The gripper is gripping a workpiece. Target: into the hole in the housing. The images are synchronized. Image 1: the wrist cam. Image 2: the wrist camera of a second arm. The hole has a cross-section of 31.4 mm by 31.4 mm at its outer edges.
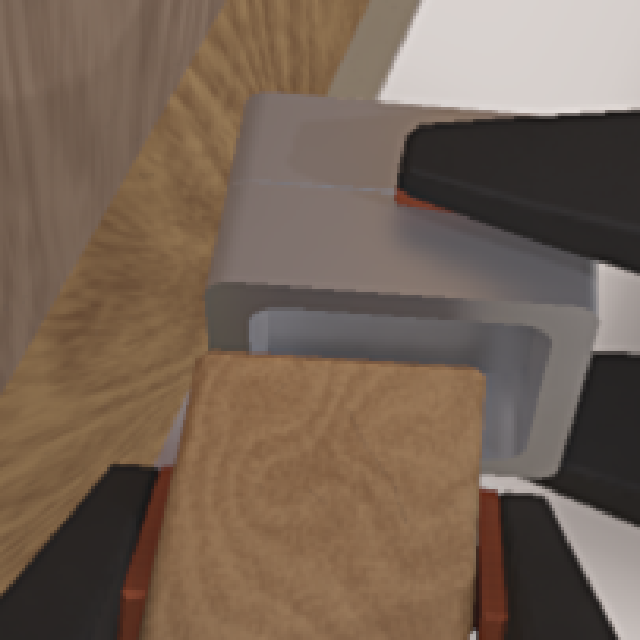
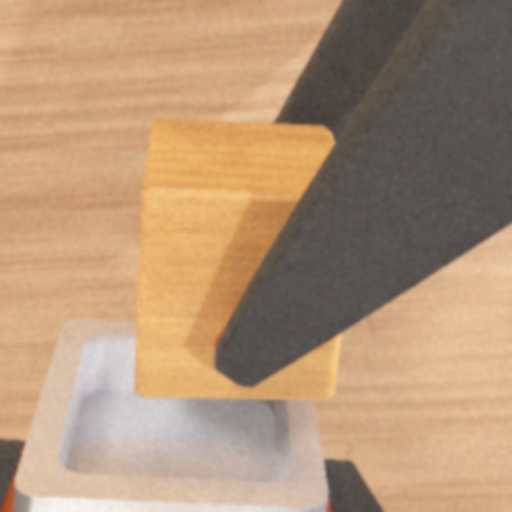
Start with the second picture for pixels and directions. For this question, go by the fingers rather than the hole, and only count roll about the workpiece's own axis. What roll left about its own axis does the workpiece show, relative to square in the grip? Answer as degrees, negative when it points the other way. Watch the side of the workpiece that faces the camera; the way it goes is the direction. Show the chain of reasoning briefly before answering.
Across its leading end, its midline runs from [144, 343] to [317, 345]
Square in the fingers, that would run from [144, 340] to [318, 348]
So it's rolled about 3° right
Answer: -3

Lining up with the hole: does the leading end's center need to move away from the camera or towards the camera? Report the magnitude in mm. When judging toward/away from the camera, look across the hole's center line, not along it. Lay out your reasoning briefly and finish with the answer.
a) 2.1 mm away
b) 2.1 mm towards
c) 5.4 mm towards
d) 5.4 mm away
The second picture: leading end at [232, 344], hole at [180, 401]
The first picture: leading end at [343, 416], hole at [396, 389]
Let g be the gap along the axis, d the offset away from the second picture's camera, and s the offset to the right in the second picture
s ≈ 6.6 mm
In the second picture it looks 8.5 mm out along the axis: 0.8 g + 0.6 d - 0.02 s = 8.5
In the first picture it looks -5.1 mm across the axis (right is positive): -1.0 d + 0.05 s = -5.1
Solving: g = 6.7 mm, d = 5.4 mm
Answer: c

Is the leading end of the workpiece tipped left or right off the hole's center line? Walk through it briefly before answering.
Leading end at [232, 344]
30 mm back along its center line: [246, 159]
If it were straight, that would be at [254, 161]
The difference has a component of 7.8 px left
At about 7.02 px/mm, that's 7.8 / 7.02 = 1.1 mm
Its rear end leans asin(1.1 / 30) = 2° that way, so its leading end points right
Answer: Right

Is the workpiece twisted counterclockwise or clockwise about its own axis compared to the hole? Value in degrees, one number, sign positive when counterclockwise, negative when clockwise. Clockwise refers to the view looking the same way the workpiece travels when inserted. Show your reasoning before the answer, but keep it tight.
Across its leading end, its midline runs from [144, 343] to [317, 345]
Matched to the hole, that would run from [144, 341] to [318, 347]
So it's rolled about 1° counterclockwise
Answer: 1

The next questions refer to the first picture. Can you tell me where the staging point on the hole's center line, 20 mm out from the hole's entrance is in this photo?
[377, 581]

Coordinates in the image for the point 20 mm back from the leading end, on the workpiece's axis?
[316, 629]

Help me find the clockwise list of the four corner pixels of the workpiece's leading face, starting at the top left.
[204, 349], [479, 366], [464, 475], [223, 460]

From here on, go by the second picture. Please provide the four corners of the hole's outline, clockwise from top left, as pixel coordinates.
[87, 333], [280, 346], [294, 483], [52, 472]

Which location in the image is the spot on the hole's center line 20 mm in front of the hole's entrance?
[193, 280]

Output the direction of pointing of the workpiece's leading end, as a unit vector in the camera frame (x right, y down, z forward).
[-0.09, 0.96, 0.27]

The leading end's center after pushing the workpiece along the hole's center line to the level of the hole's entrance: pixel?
[227, 382]

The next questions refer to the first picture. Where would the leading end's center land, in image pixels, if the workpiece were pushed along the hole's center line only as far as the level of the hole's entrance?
[350, 355]

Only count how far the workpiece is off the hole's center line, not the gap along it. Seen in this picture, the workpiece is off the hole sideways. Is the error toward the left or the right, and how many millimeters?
Toward the left, 5.2 mm

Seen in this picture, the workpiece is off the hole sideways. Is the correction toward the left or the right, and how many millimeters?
Toward the right, 5.2 mm

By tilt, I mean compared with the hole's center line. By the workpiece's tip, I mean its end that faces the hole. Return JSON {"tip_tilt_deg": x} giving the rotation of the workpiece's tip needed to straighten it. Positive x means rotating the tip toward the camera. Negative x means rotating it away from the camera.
{"tip_tilt_deg": -2}

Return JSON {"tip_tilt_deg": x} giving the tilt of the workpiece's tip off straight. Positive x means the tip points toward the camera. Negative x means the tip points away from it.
{"tip_tilt_deg": 2}

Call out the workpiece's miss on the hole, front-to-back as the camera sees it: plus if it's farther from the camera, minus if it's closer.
-6.8 mm

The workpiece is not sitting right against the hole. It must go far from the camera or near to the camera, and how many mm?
Far from the camera, by 6.8 mm.
